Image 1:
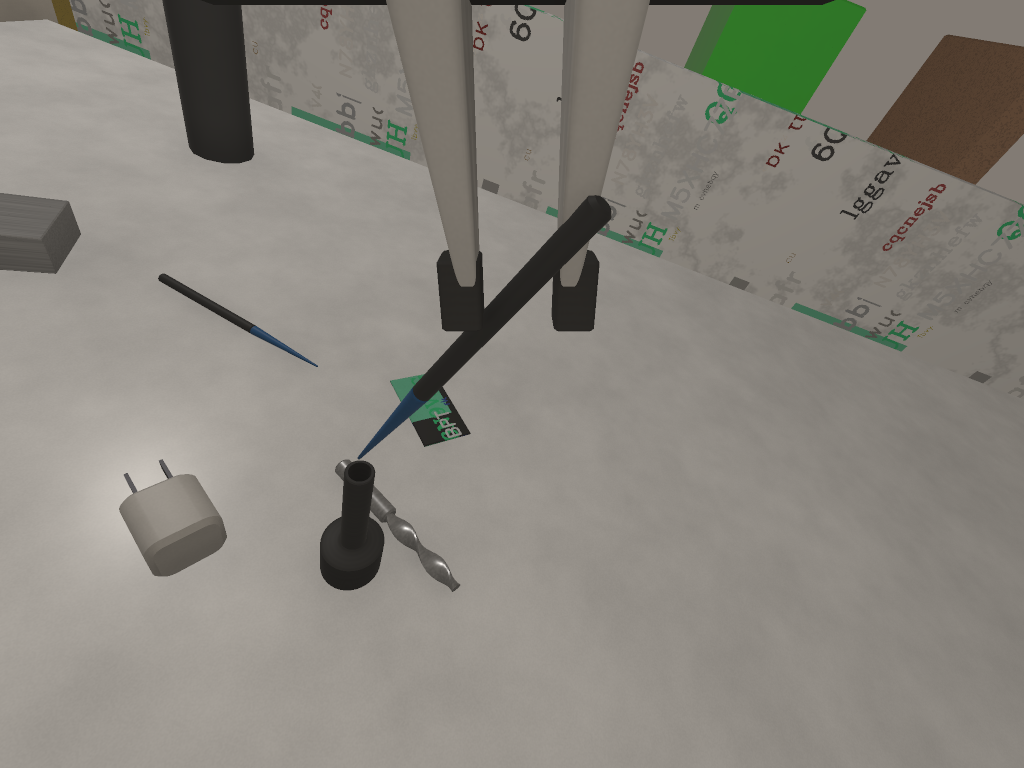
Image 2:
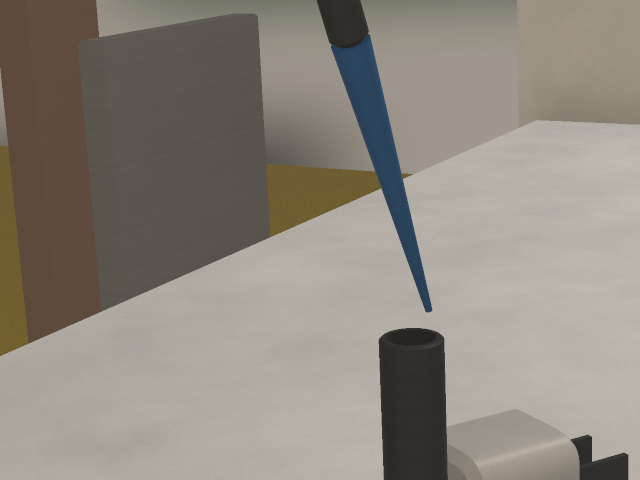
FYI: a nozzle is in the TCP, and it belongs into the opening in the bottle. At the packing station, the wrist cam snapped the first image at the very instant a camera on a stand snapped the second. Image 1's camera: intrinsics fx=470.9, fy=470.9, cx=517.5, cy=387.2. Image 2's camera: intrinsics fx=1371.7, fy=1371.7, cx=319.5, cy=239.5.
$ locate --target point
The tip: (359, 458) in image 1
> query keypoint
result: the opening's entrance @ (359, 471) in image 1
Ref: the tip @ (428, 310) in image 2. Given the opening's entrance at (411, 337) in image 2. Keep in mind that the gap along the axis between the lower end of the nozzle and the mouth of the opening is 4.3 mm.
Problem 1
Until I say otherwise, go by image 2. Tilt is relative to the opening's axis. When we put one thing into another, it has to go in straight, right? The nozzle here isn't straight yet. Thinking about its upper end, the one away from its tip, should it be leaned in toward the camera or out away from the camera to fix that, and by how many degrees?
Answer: Out away from the camera, 18 degrees.
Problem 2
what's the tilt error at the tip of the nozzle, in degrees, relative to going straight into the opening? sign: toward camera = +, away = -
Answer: -18°
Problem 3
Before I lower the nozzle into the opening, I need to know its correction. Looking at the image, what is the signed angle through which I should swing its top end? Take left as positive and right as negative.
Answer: -12°
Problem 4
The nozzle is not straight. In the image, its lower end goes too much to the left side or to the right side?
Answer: right
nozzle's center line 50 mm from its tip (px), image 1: (423, 390)
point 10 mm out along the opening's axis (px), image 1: (361, 455)
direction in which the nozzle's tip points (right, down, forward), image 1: [-0.59, 0.48, 0.65]
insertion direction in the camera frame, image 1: [-0.28, 0.69, 0.67]
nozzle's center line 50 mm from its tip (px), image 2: (347, 30)
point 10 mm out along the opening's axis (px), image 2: (409, 277)
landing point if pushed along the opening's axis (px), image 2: (429, 335)
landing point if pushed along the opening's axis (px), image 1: (358, 465)
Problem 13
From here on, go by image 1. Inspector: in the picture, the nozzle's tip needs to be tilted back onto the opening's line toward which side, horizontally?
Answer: Right
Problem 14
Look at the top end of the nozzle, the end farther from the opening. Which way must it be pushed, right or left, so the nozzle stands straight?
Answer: Left
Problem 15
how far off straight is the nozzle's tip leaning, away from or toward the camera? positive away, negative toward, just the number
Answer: +11°
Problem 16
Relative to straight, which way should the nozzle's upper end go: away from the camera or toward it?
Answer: Its upper end should go away from the camera.
